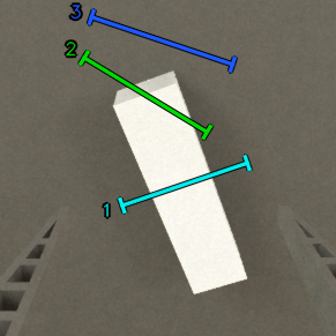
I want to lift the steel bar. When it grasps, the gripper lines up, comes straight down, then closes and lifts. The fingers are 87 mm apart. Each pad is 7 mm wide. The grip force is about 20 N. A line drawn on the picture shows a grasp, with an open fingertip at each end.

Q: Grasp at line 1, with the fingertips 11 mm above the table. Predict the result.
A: It's held firmly, and lifts cleanly.
